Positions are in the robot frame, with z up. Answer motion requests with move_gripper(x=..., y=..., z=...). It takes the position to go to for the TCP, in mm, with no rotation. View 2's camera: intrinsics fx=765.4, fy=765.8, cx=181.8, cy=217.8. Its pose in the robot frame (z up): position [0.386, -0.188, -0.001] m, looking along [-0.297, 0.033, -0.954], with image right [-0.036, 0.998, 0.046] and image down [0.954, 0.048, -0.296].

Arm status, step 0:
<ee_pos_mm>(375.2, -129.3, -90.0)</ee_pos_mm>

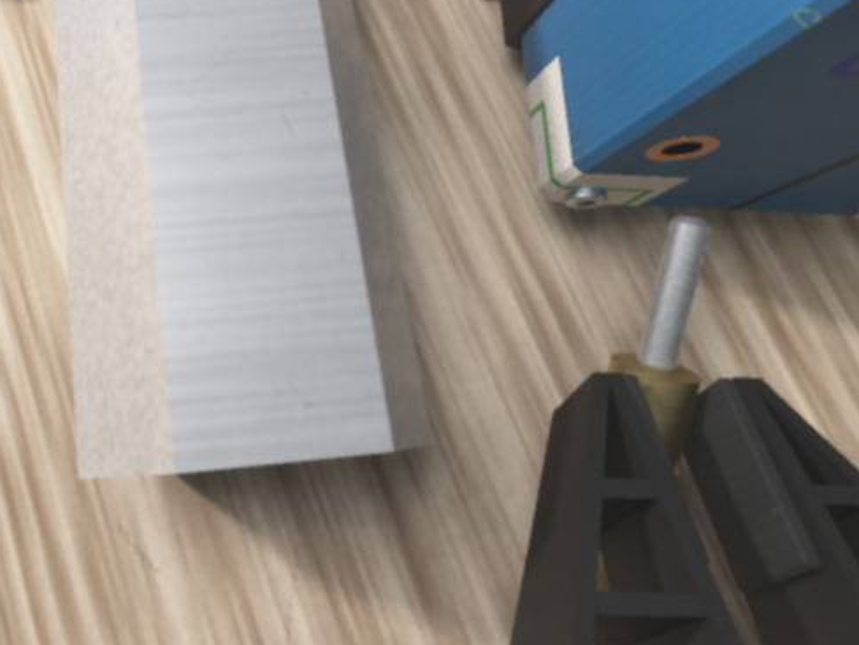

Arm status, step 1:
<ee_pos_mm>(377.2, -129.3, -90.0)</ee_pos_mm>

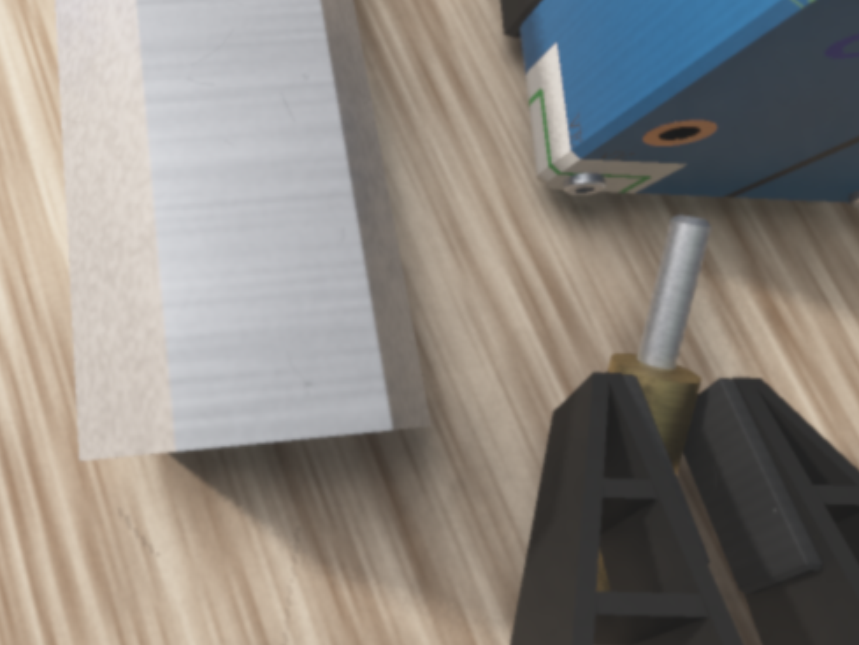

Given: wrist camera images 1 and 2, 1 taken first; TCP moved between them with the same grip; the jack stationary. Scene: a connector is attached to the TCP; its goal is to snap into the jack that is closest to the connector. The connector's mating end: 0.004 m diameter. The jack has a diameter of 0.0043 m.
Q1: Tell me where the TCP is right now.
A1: (377.2, -129.3, -90.0)
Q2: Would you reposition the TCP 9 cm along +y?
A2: move_gripper(x=377.2, y=-39.3, z=-90.0)
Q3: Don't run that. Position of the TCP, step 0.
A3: (375.2, -129.3, -90.0)
